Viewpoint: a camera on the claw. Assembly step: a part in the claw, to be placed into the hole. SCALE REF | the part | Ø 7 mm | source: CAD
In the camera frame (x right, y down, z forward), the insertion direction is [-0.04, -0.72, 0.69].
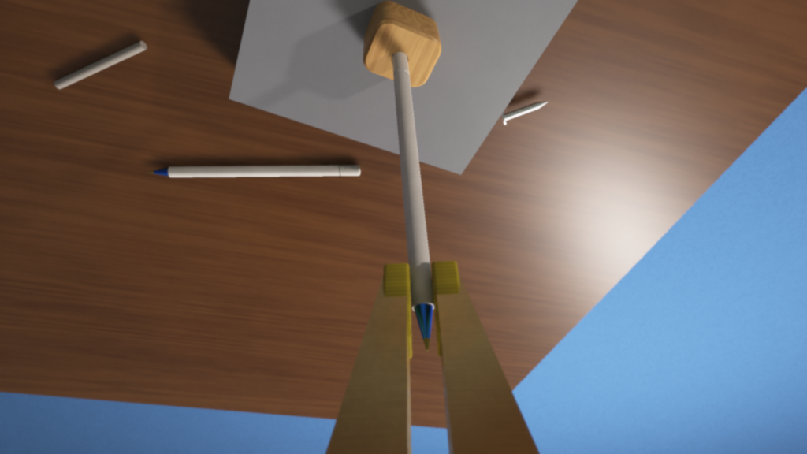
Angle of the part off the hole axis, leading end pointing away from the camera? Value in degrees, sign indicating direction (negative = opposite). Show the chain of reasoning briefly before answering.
If it were straight, the part would be seen about 27° from end-on
It's seen about 36° from end-on
Its rear end leans 36 - 27 = 9° further from the camera, so its leading end points nearer to the camera
=> -9

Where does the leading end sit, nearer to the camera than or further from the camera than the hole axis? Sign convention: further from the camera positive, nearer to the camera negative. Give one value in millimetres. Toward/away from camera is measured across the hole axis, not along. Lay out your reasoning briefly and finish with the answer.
Leading end at (399, 57), hole at (399, 60)
Gap along the axis ≈ 0.5 mm
Pushed straight in, it lands at (399, 56)
Its miss has a component of 3.5 px nearer to the camera
Scale that way ≈ 2.05 px/mm
Offset = 3.5 / 2.05 = 1.7 mm
=> -1.7

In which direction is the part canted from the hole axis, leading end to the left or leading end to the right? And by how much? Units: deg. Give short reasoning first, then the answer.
Leading end at (399, 57)
50 mm back along its center line: (407, 135)
If it were straight, that would be at (403, 120)
The difference has a component of 2.1 px to the right
At about 2.56 px/mm, that's 2.1 / 2.56 = 0.8 mm
Its rear end leans asin(0.8 / 50) = 1° that way, so its leading end points to the left
=> left, 1°

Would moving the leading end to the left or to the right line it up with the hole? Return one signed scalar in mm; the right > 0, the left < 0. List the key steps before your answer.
Leading end at (399, 57), hole at (399, 60)
Gap along the axis ≈ 0.5 mm
Pushed straight in, it lands at (399, 56)
Its miss has a component of 0.0 px to the left
Scale that way ≈ 2.19 px/mm
Offset = 0.0 / 2.19 = 0.0 mm
=> 0.0
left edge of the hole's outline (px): (391, 60)
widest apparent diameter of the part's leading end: 11 px
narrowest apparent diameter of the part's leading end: 9 px
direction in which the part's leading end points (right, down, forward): [-0.06, -0.82, 0.57]
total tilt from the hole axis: 9°
